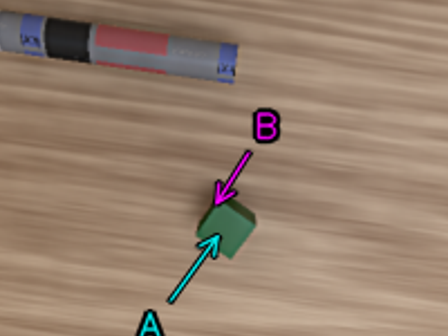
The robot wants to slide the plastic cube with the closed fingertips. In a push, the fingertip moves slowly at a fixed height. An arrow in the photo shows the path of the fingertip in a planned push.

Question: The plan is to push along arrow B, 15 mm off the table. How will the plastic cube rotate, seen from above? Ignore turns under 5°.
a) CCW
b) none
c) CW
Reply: a
